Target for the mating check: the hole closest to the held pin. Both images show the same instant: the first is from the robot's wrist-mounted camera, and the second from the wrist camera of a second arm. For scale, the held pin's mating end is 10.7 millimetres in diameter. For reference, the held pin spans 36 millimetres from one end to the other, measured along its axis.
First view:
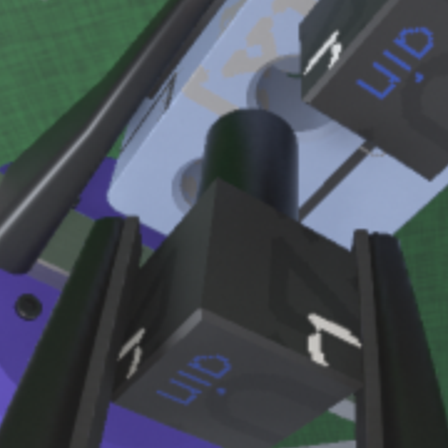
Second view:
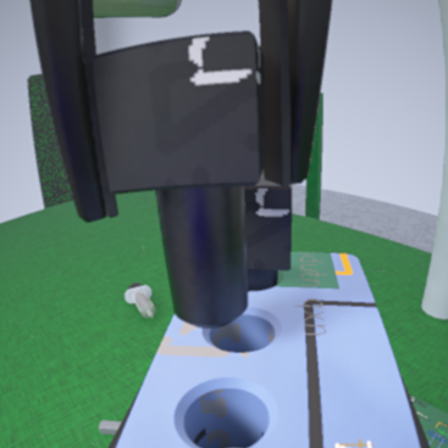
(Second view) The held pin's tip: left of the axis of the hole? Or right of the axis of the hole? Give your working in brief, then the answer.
Tip at (211, 314), hole at (241, 327)
Gap along the axis ≈ 5.5 mm
Pushed straight in, it lands at (215, 344)
Its miss has a component of 27.9 px left
Scale that way ≈ 6.36 px/mm
Offset = 27.9 / 6.36 = 4.4 mm
=> Left
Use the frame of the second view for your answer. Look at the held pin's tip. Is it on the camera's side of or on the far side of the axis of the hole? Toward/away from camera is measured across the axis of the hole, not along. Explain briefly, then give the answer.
The second view: tip at (211, 314), hole at (241, 327)
The first view: tip at (252, 137), hole at (300, 100)
Let g be the gap along the axis, d the offset away from the second view's camera, and s the offset to the right in the second view
s ≈ -4.4 mm
In the second view it looks 2.1 mm out along the axis: 0.82 g + 0.58 d + 0.03 s = 2.1
In the first view it looks 4.3 mm out along the axis: 0.55 g - 0.75 d + 0.37 s = 4.3
Solving: g = 5.5 mm, d = -3.9 mm
=> Camera's side
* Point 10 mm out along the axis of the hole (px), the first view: (301, 150)
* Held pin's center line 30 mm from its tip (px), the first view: (235, 344)
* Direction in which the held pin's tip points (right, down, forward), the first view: [0.12, -0.68, 0.72]
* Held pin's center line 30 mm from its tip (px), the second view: (191, 94)
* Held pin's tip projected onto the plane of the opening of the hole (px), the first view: (253, 111)
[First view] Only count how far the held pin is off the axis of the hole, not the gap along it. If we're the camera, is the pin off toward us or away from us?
away from us
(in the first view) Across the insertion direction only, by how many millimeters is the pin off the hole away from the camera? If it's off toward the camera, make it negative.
+1.8 mm
